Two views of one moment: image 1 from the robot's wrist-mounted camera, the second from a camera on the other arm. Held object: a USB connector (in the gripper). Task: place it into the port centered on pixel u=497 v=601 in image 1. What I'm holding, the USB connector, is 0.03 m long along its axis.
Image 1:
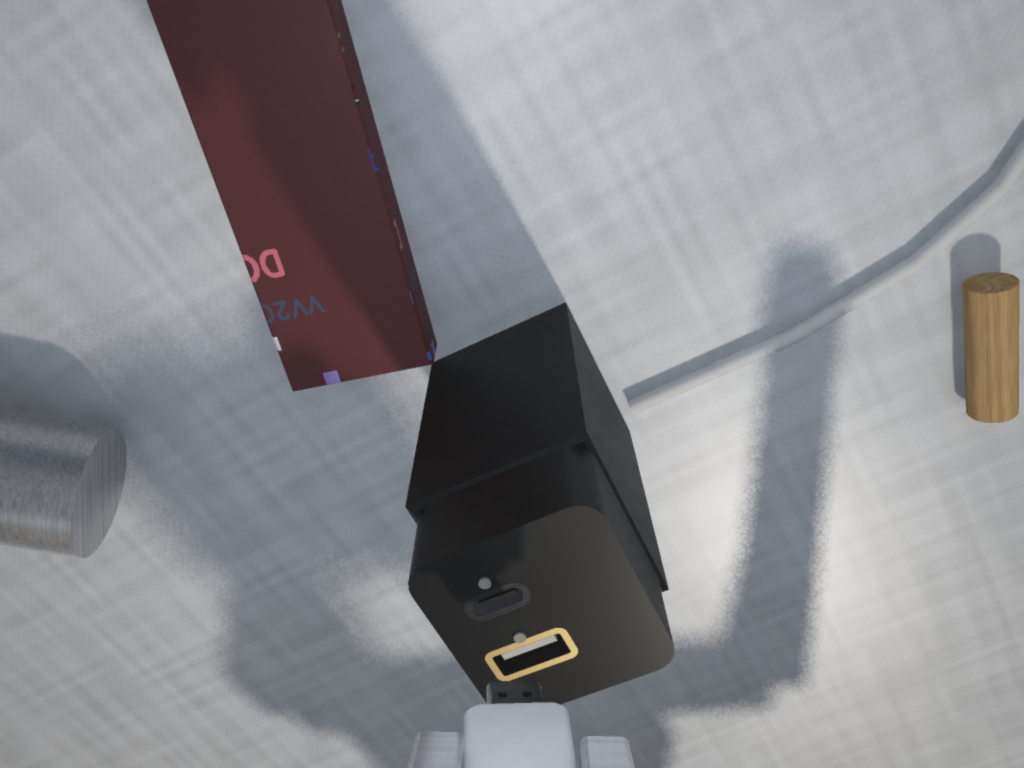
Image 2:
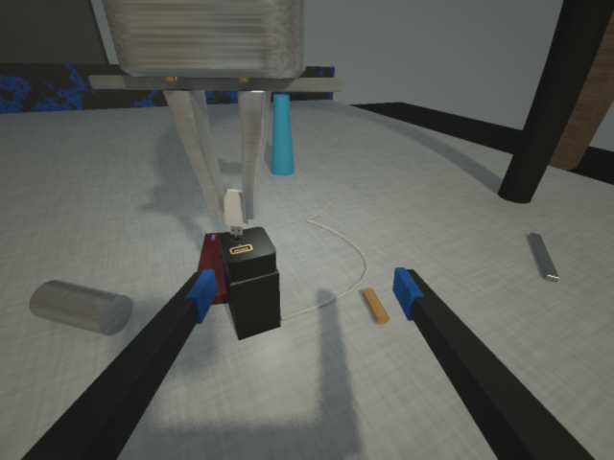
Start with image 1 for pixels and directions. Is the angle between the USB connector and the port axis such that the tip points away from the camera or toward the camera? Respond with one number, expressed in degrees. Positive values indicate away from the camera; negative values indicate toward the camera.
7
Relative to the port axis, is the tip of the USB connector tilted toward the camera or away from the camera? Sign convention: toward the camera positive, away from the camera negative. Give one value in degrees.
-7
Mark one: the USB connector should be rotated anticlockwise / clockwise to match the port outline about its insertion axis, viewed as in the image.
anticlockwise
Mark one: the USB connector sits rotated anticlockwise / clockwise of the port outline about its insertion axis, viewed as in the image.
clockwise
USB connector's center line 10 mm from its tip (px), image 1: [517, 734]
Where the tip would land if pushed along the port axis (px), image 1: [513, 639]
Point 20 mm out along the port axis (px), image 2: [234, 214]
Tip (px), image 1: [513, 686]
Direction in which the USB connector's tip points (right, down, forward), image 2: [-0.08, 0.90, 0.43]
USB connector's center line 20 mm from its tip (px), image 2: [235, 206]
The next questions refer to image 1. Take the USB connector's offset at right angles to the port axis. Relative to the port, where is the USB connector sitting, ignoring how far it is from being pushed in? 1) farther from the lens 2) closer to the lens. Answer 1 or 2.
1
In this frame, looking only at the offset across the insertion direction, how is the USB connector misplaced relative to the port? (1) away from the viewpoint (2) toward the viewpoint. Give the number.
1
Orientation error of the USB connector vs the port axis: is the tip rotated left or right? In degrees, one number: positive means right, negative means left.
-2
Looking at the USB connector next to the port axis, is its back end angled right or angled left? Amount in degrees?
Right, 2°
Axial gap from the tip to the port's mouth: 9.8 mm
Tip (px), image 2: [236, 234]
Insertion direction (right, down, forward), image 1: [0.00, -0.46, 0.89]
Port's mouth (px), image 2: [237, 239]
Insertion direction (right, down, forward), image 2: [-0.04, 0.84, 0.54]
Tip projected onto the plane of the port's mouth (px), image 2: [238, 246]
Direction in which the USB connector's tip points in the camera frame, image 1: [-0.05, -0.34, 0.94]
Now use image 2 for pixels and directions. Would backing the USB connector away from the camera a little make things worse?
No
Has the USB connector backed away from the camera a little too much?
No
